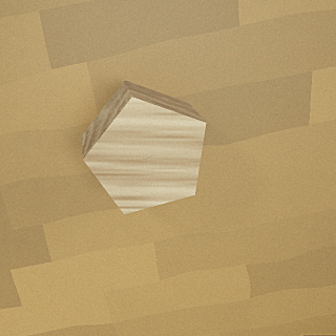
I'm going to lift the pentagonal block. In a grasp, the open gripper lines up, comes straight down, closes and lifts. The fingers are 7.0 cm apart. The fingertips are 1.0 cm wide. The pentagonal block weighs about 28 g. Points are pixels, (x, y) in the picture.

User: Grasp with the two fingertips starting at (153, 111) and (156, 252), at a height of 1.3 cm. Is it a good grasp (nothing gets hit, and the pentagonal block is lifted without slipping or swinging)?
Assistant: No.
